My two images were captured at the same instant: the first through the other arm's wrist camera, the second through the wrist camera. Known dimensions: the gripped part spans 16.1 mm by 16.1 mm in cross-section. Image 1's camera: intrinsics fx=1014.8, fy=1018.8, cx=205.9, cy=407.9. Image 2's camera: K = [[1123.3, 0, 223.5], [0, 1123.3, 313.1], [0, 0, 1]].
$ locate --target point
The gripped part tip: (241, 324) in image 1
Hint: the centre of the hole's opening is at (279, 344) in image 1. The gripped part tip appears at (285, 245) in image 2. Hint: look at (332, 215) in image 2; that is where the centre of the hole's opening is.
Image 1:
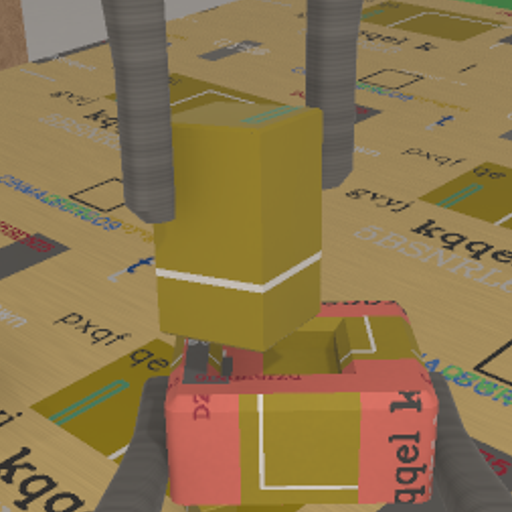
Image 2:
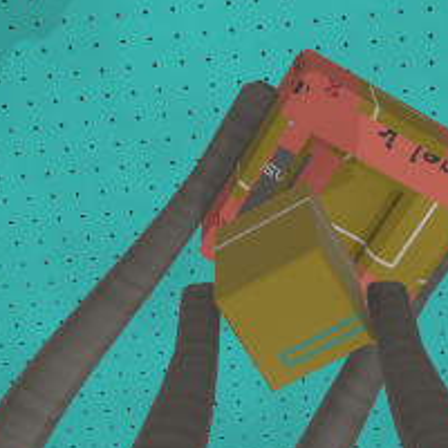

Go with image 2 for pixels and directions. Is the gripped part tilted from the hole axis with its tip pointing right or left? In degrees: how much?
Left, 1 degree
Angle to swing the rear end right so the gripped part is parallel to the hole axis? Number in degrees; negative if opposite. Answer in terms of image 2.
-1
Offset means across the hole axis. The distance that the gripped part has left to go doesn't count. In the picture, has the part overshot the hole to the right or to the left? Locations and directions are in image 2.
It has overshot to the left.
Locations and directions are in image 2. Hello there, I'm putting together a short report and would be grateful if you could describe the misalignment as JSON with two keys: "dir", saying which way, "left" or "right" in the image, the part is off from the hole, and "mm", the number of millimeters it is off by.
{"dir": "left", "mm": 8.0}
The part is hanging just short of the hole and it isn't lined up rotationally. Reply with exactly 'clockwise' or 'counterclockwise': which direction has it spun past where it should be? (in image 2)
clockwise
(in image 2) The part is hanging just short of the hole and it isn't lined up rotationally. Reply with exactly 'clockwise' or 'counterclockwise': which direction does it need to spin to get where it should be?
counterclockwise
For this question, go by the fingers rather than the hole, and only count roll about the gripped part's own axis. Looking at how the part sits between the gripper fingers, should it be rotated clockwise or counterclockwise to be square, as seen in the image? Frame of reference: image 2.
Clockwise
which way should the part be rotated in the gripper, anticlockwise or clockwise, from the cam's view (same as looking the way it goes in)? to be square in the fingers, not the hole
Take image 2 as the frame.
clockwise
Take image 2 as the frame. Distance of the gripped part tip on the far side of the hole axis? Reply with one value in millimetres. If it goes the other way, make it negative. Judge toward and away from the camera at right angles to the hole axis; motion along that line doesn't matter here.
1.4
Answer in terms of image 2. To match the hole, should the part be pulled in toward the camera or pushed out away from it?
Pulled in
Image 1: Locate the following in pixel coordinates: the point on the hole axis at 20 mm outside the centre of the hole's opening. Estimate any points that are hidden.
(278, 209)
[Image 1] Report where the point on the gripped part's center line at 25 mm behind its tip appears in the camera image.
(236, 138)
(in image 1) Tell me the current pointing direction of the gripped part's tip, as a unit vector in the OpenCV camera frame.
[0.04, 0.90, 0.43]
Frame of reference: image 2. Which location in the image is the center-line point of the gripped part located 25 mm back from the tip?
(294, 313)
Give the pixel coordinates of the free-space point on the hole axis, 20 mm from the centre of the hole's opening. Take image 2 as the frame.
(342, 267)
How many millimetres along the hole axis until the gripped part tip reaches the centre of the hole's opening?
5.8 mm
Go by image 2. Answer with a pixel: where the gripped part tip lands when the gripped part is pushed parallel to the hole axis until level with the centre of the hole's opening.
(284, 230)
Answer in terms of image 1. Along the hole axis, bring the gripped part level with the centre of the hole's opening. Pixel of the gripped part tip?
(242, 363)
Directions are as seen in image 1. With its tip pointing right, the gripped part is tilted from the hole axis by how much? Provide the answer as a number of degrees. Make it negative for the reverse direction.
0
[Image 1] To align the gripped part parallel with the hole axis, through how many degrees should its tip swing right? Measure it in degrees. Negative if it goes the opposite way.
0
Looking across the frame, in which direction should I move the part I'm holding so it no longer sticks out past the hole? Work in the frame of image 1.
To the right.
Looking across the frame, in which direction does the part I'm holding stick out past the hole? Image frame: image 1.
To the left.
